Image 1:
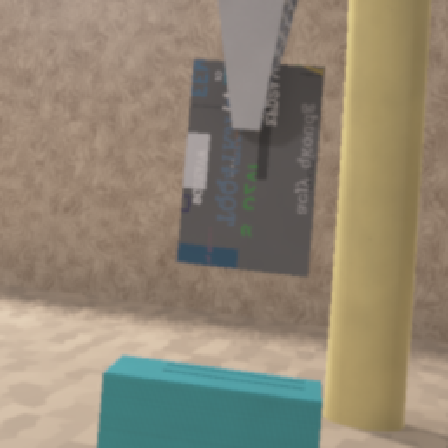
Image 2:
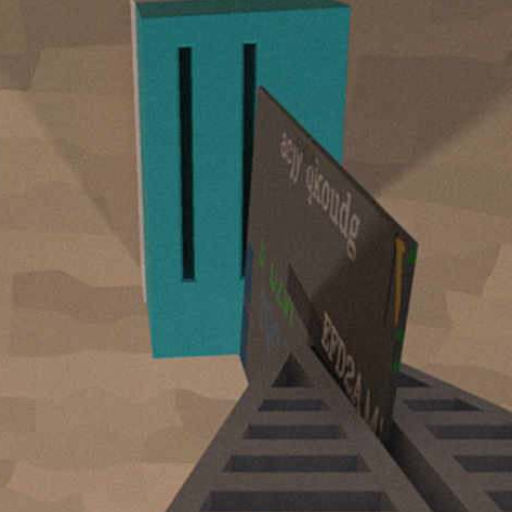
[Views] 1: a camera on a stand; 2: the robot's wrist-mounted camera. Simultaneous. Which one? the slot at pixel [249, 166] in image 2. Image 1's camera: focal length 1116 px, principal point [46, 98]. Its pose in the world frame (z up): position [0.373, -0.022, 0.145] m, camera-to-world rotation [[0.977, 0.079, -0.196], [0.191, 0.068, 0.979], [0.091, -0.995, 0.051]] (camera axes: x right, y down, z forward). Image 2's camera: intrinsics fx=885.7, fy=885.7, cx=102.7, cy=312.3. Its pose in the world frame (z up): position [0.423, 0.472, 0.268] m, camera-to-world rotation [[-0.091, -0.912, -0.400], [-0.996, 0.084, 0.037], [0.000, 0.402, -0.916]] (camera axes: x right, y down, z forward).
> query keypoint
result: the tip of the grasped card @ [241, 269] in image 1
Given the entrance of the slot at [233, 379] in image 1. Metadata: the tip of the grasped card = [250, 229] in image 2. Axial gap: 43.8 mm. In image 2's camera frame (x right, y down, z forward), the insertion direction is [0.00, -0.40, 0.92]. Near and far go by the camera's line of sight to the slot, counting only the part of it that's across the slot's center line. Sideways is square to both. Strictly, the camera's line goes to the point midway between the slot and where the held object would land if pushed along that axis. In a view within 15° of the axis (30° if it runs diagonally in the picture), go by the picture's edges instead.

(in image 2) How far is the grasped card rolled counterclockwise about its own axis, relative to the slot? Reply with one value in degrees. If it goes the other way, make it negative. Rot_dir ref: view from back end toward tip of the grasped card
-3
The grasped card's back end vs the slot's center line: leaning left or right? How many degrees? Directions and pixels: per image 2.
0°
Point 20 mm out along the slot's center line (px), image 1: [237, 329]
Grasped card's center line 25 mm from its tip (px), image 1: [246, 209]
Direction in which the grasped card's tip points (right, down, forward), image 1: [-0.09, 0.99, -0.05]
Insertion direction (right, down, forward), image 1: [-0.09, 0.99, -0.05]
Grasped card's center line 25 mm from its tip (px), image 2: [273, 276]
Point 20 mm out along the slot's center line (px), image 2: [263, 189]
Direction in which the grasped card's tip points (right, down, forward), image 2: [0.00, -0.40, 0.92]
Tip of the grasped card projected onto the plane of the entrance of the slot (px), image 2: [222, 171]
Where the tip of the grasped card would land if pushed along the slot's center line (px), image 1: [232, 376]
